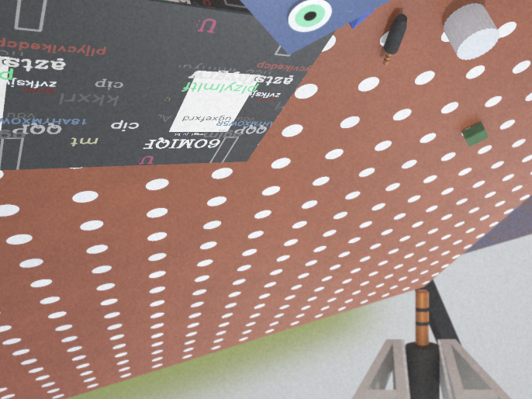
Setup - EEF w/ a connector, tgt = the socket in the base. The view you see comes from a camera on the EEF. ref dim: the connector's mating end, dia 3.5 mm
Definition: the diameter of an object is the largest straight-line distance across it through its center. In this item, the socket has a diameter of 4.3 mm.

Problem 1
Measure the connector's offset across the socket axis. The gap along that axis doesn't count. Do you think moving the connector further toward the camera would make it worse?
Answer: No
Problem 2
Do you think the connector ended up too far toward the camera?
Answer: No
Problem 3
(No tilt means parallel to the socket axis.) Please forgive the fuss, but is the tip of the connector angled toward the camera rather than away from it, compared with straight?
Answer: Yes
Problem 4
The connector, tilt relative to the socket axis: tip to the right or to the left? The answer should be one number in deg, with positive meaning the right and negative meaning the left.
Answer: 22.8
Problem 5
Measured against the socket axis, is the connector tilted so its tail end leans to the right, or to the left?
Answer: left
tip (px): (421, 290)
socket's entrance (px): (310, 16)
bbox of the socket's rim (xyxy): [303, 11, 316, 20]
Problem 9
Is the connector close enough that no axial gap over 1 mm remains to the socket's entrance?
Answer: no
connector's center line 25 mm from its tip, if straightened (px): (462, 387)
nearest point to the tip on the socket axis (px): (423, 285)
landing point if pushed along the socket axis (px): (312, 28)
